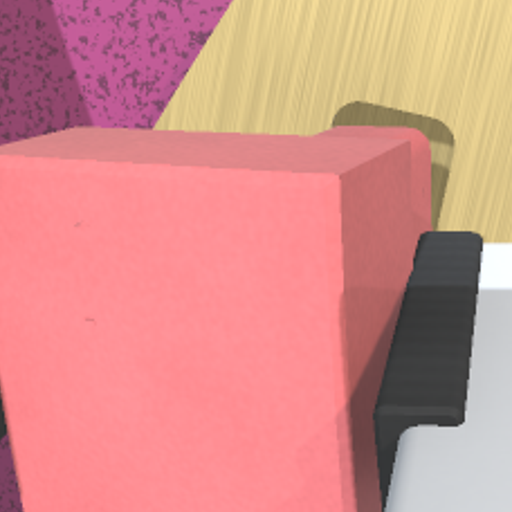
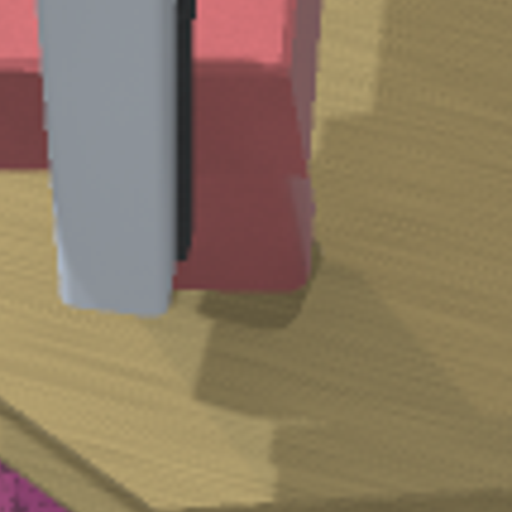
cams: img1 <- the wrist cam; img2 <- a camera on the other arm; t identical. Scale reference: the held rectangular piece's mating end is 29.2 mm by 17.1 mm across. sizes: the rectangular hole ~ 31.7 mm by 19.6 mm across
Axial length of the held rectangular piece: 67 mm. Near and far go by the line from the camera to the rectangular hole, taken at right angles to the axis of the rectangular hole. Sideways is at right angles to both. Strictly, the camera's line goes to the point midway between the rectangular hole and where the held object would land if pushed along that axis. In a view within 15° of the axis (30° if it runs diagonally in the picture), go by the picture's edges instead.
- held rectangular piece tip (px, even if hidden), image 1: (380, 218)
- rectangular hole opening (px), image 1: (378, 206)
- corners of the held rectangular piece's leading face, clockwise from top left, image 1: (334, 131), (425, 134), (428, 304), (340, 297)
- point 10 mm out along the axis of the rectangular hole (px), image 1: (369, 224)
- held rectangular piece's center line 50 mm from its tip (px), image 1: (227, 323)
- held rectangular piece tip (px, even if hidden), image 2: (213, 242)
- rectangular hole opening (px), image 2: (207, 262)
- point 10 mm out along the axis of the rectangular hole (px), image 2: (201, 211)
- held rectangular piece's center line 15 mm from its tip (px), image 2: (196, 181)
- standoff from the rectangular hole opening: 3.4 mm
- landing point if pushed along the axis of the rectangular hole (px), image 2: (215, 259)
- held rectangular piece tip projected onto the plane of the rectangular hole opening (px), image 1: (383, 212)
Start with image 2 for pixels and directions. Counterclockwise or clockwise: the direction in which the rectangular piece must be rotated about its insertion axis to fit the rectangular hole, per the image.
clockwise
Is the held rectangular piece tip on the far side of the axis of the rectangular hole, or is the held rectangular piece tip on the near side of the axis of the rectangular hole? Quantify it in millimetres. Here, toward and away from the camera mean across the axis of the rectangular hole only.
far side, 0.6 mm
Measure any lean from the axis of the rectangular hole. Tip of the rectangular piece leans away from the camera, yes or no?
Yes
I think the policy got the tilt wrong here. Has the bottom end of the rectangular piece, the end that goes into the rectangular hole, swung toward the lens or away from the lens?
away
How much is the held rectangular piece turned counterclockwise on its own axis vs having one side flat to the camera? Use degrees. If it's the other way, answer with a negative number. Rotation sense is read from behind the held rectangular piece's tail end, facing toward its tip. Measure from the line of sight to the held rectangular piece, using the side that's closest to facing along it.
-19
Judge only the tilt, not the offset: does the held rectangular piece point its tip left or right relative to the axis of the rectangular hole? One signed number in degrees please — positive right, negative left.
6
